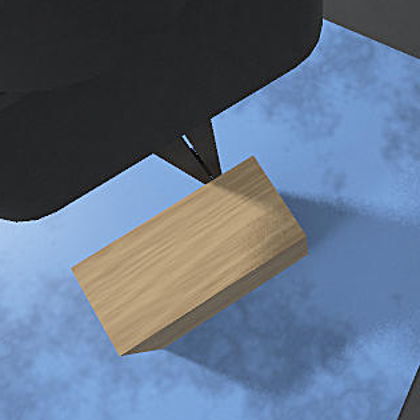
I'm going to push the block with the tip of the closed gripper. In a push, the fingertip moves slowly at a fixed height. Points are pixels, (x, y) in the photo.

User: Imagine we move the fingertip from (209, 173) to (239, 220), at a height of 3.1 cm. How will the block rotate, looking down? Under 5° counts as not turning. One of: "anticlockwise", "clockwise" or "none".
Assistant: clockwise
